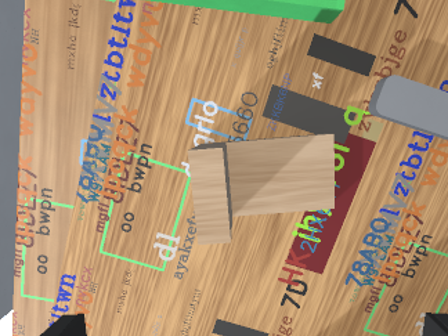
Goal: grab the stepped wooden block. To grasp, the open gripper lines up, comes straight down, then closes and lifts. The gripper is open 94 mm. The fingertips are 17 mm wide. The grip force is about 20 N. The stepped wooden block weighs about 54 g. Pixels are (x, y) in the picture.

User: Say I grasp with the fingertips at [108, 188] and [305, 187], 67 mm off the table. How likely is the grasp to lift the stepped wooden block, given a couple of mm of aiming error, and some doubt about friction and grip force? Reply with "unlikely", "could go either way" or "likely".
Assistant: could go either way
